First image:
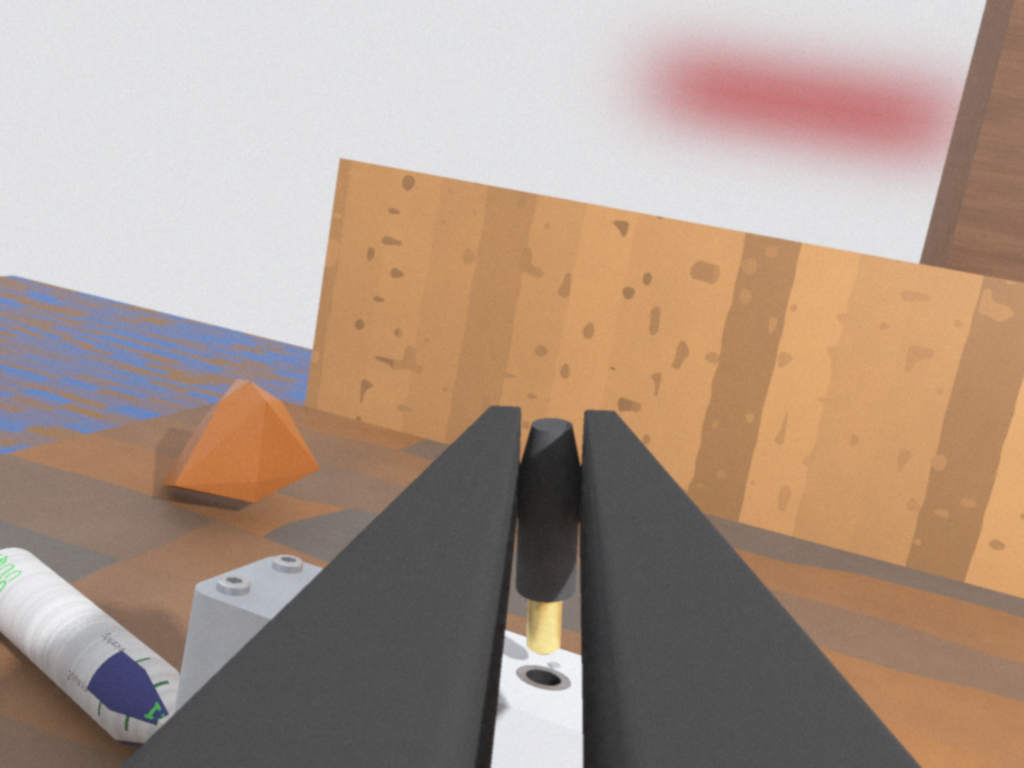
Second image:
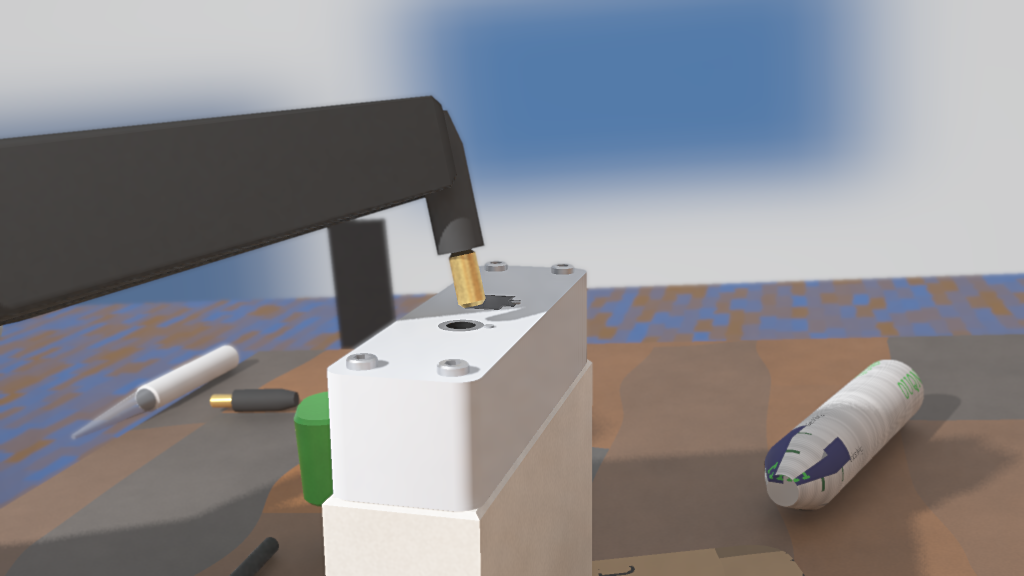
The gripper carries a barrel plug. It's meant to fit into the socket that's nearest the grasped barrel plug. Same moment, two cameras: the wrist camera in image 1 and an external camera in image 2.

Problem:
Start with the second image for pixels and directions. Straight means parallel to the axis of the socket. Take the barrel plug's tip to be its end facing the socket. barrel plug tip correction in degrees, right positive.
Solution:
-11
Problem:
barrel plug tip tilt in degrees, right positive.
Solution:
11
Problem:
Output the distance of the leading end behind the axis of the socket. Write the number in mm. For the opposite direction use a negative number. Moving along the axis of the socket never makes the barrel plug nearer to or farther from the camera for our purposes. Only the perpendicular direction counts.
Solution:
0.9
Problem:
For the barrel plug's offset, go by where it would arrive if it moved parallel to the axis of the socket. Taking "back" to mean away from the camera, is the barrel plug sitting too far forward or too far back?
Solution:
too far back
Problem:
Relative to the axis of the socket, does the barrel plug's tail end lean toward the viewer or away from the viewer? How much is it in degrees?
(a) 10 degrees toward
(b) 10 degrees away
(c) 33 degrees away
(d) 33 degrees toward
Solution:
b
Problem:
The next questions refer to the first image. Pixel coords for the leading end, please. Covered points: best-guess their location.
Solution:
(543, 648)
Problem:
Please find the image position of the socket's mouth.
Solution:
(543, 677)
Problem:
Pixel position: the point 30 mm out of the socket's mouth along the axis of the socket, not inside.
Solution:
(583, 496)
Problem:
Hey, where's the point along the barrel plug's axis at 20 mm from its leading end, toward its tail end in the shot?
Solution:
(547, 535)
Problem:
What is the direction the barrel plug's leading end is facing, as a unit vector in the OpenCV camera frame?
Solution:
[-0.03, 0.95, 0.30]
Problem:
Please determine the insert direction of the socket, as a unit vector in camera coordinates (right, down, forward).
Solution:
[-0.20, 0.97, 0.12]
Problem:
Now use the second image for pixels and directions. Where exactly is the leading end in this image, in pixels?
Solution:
(472, 305)
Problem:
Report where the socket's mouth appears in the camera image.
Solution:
(460, 325)
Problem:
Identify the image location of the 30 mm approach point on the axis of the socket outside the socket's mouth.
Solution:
(457, 172)
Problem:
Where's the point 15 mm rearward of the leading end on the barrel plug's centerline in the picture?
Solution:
(456, 230)
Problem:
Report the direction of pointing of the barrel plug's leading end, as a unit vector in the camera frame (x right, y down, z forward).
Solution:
[0.21, 0.98, 0.06]
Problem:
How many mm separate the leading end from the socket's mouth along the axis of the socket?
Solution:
3.7 mm
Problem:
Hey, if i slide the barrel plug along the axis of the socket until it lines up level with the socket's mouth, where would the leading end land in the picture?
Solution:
(473, 324)
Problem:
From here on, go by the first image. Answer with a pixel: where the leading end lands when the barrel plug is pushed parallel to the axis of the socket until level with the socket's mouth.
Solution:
(538, 670)
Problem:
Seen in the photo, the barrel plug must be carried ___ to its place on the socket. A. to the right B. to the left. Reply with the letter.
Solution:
A
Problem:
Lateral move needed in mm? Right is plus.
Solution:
1.1 mm
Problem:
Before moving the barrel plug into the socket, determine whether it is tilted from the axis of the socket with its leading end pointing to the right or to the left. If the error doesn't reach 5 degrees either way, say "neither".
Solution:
Right
